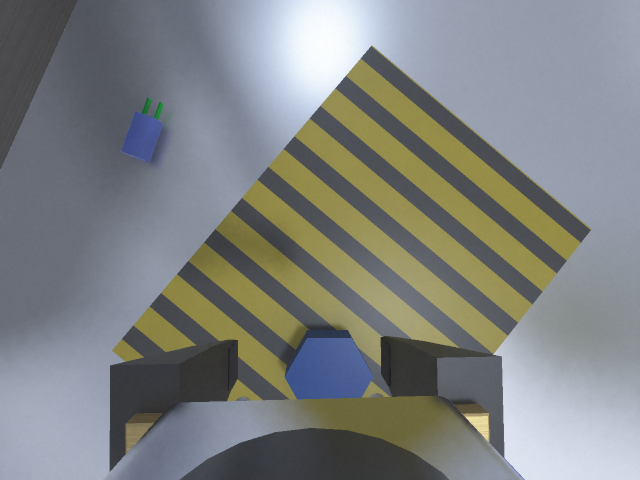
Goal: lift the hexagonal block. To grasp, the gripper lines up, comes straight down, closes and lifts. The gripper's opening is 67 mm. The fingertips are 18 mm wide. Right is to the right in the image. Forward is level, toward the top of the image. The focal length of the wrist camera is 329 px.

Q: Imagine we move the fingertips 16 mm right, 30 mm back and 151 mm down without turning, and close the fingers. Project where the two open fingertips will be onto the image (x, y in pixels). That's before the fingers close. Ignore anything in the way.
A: (290, 337) and (362, 335)

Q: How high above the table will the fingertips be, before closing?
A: 36 mm

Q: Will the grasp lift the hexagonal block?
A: No

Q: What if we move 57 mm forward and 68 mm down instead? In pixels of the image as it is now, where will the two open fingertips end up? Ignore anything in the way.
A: (260, 241) and (358, 240)

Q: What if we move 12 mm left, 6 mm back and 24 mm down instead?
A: (225, 356) and (349, 353)

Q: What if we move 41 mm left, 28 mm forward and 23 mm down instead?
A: (169, 292) and (295, 290)

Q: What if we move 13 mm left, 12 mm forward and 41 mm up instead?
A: (174, 364) and (369, 359)
